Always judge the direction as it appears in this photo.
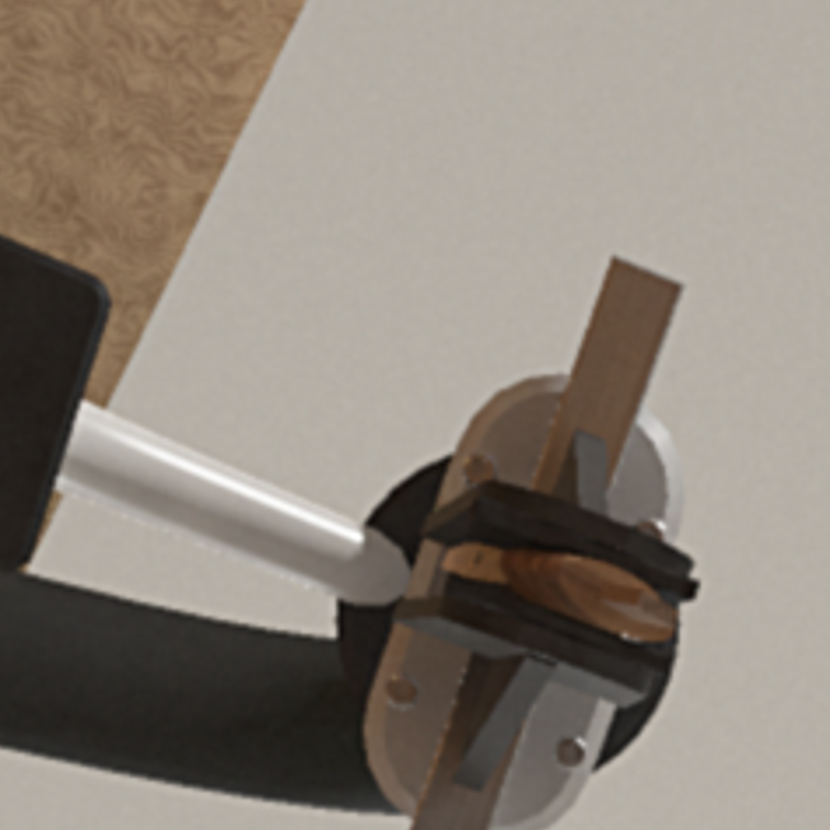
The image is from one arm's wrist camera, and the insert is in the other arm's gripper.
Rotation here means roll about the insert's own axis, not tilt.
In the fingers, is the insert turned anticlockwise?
no
